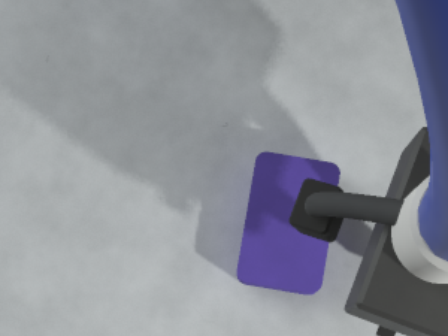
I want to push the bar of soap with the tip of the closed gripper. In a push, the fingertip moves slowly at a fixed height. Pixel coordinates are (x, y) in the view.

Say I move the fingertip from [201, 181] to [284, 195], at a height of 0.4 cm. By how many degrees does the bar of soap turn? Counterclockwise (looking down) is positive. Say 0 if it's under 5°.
-28
